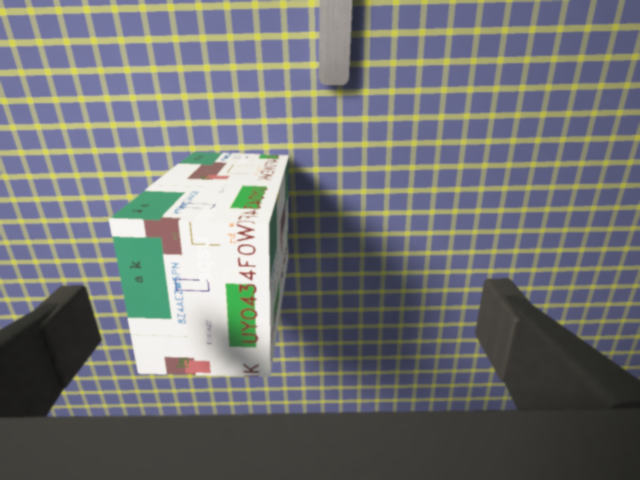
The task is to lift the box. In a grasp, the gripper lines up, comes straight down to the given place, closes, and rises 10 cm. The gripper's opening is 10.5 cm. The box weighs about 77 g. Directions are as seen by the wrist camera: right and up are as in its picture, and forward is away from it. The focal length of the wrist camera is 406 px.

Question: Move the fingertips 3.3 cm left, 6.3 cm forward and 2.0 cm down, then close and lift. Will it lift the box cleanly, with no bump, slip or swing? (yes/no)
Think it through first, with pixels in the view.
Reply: Open fingertips: [99, 334] and [343, 330]
Their height above the table: 7.4 cm
Way in: clear.
The fingers overlap it by 2.2 cm from their tips.
Width at the pads: 5.0 cm
Once gripped, the pads press on it head-on.
Weight: about 77 g
Center of mass: [225, 246], 2.9 cm horizontally from the middle of where it's gripped
The pads can hold that.
Answer: yes

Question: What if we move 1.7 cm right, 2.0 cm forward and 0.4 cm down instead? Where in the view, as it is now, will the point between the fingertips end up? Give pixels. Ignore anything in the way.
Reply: [345, 312]

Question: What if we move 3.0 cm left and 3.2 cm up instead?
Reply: [175, 194]

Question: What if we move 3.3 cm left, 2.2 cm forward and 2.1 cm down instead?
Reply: [190, 364]

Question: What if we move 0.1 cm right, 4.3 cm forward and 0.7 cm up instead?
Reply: [299, 273]

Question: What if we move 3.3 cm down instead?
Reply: [286, 431]

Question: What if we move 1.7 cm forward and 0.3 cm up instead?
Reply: [290, 292]

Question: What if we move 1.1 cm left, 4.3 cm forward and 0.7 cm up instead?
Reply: [267, 272]

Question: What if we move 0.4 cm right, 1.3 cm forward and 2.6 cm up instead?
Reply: [304, 218]
